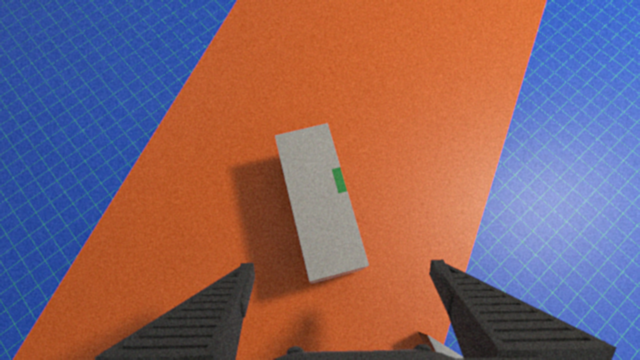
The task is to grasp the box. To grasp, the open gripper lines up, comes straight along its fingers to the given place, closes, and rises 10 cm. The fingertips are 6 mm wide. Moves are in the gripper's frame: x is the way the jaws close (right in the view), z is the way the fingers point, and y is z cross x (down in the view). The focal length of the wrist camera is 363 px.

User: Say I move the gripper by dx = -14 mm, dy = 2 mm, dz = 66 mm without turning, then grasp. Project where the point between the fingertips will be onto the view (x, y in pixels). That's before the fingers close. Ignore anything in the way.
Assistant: (313, 207)

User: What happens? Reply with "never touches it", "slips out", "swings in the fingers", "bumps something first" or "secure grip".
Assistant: secure grip
